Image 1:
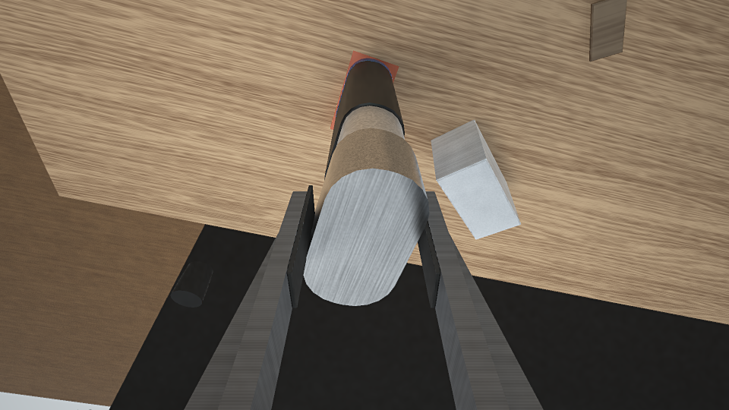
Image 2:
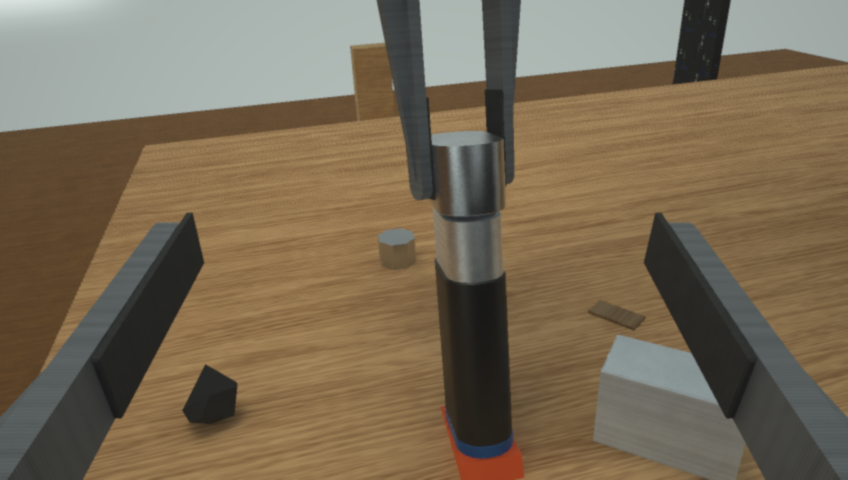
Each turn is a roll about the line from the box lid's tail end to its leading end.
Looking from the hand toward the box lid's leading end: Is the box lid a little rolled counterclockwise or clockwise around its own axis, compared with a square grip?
clockwise
